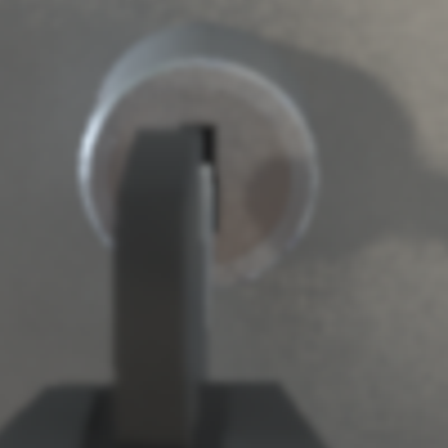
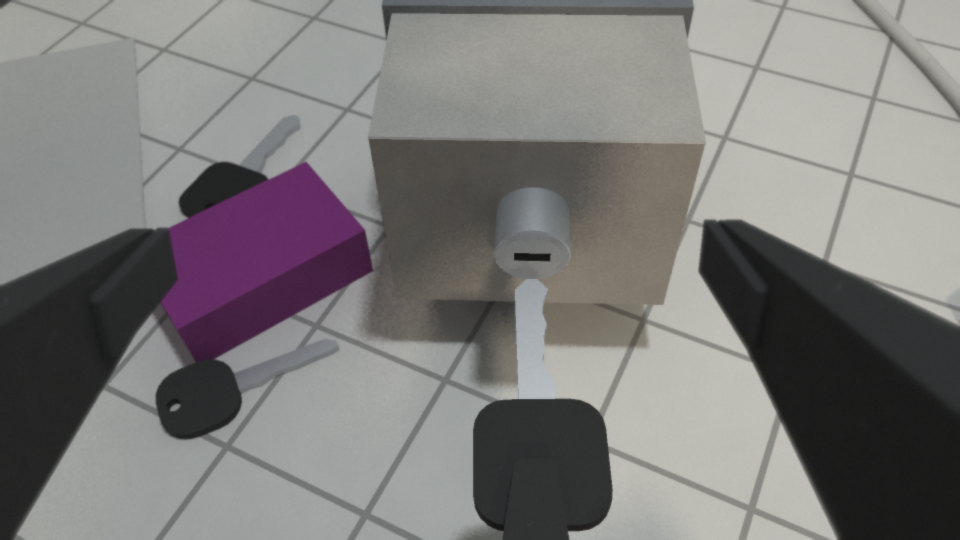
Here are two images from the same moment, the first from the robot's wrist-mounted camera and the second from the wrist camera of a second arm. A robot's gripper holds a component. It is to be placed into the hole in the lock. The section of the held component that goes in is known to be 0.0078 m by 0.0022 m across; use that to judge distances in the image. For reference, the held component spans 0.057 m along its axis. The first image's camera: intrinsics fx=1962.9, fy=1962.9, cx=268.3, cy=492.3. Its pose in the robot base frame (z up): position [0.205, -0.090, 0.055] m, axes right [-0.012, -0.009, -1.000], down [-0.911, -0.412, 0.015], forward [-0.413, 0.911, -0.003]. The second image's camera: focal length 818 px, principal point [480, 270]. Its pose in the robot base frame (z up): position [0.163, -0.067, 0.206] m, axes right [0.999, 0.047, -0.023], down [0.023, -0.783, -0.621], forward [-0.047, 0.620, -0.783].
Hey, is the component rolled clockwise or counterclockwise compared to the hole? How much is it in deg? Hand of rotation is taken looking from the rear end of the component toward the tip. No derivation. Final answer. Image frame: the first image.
0°
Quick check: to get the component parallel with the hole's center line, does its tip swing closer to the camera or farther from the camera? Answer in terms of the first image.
Closer
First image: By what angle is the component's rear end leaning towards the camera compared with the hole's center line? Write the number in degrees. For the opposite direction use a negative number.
+3
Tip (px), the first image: [197, 207]
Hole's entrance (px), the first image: [199, 178]
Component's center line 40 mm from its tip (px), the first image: [172, 384]
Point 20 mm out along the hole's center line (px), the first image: [192, 259]
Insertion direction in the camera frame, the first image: [-0.01, -0.41, 0.91]
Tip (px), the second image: [531, 281]
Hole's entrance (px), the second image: [532, 257]
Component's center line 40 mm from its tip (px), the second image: [539, 442]
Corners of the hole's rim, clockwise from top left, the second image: [514, 252], [550, 253], [550, 261], [514, 260]
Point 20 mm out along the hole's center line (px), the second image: [531, 328]
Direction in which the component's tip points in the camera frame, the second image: [0.00, -0.78, 0.63]
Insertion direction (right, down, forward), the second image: [0.05, -0.78, 0.62]
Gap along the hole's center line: 7.2 mm
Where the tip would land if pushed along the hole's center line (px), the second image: [531, 257]
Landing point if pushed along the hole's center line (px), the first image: [199, 179]
